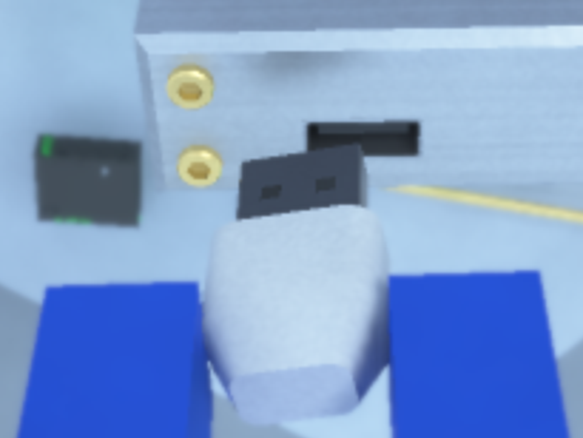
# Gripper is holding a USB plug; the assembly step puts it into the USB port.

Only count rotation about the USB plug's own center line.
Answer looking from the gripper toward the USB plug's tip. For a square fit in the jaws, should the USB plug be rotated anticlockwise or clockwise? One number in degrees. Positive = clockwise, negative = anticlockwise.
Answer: 10
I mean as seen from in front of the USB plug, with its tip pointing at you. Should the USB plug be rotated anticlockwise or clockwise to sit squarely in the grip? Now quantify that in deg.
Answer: 10 degrees anticlockwise
